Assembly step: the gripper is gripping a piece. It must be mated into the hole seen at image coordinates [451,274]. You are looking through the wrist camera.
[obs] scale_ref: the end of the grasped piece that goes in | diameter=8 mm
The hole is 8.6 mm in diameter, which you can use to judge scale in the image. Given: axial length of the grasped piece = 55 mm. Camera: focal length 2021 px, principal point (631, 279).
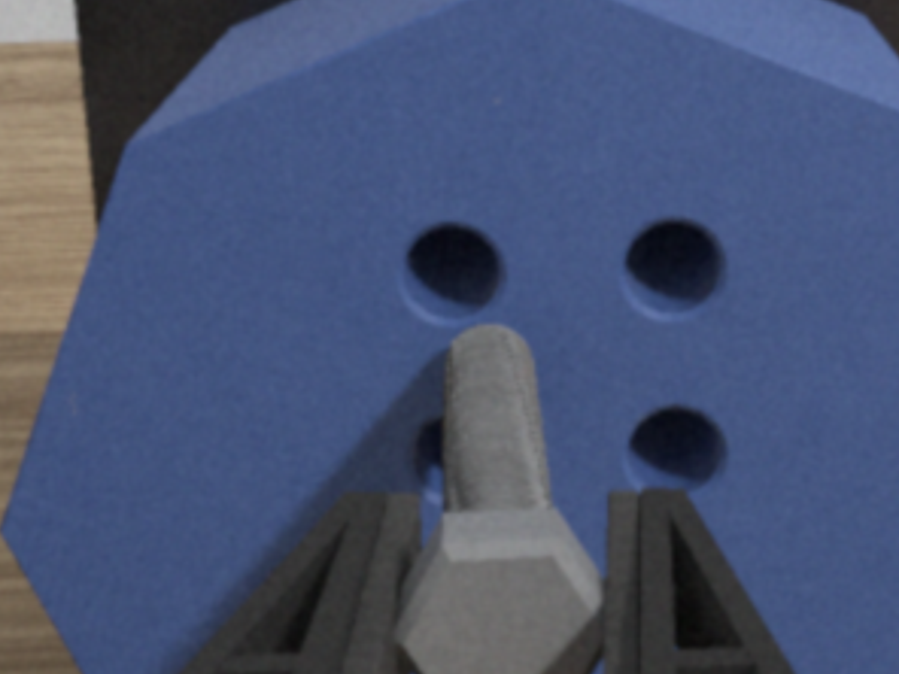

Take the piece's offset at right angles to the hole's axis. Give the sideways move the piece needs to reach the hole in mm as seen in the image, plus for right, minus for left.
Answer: -4 mm
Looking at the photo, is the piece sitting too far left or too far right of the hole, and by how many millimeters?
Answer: Too far right, 4 mm
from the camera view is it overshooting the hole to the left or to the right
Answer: to the right
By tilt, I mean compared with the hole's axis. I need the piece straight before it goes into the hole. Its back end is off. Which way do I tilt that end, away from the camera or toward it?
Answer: Away from the camera.
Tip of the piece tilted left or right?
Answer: Left
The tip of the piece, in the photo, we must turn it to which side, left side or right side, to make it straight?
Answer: right
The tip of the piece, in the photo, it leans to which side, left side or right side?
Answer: left
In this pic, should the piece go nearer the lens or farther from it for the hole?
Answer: Nearer
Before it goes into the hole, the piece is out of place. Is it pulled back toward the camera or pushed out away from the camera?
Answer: Pushed out
